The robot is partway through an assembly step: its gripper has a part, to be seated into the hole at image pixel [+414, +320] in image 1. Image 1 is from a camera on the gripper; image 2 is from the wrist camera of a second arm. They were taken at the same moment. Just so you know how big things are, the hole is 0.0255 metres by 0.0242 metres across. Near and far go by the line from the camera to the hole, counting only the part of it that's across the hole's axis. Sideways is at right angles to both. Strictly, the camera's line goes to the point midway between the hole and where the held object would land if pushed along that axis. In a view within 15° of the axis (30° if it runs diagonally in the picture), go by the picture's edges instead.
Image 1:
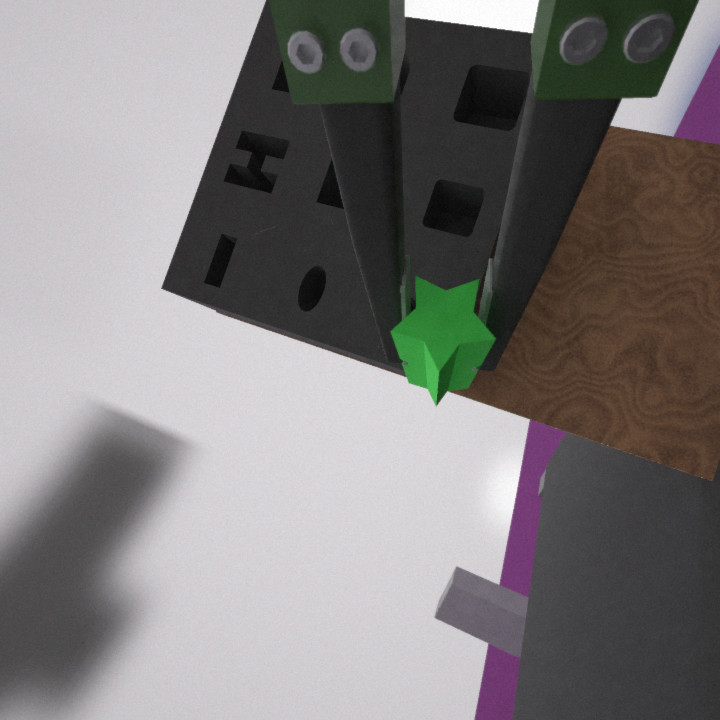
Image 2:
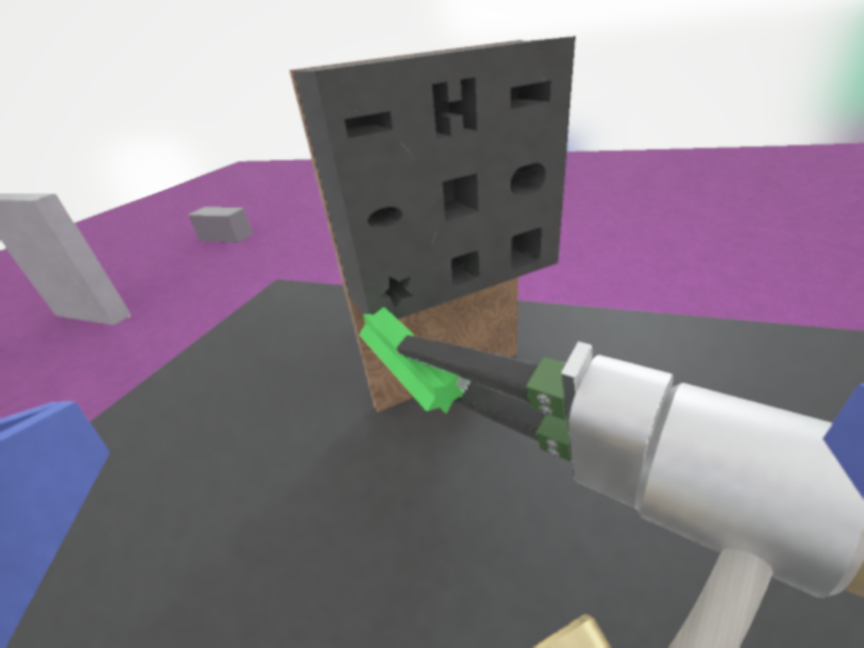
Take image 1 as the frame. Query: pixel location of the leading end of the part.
(438, 376)

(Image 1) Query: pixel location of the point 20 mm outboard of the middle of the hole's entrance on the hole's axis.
(409, 310)

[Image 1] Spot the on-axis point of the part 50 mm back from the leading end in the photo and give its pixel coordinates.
(440, 351)

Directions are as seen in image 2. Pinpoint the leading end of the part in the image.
(375, 324)

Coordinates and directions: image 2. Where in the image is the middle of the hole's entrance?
(397, 290)

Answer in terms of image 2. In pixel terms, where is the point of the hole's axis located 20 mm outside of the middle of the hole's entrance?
(409, 303)

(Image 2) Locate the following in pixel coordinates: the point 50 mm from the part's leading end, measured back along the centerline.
(411, 361)

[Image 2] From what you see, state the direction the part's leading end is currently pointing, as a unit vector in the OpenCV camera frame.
[-0.54, -0.47, 0.70]

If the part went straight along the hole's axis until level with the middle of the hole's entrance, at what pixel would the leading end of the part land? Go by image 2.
(374, 322)

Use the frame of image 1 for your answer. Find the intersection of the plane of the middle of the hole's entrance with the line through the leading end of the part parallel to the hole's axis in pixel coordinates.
(438, 376)

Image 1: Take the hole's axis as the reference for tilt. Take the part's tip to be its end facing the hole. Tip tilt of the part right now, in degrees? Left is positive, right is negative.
+3.8°

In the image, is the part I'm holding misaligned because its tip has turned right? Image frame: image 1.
No

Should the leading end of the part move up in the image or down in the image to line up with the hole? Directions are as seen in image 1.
Up

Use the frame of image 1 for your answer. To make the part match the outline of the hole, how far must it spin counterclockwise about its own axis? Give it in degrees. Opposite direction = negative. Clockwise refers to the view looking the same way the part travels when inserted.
-14.0

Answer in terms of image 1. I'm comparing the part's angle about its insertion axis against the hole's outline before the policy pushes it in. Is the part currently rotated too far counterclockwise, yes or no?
Yes.

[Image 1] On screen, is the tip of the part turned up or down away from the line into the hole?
down

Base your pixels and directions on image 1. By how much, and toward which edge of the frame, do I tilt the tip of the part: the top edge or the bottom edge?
5.0° toward the top edge

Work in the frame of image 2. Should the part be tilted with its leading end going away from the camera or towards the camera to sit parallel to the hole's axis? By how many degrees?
Away, 4.3°
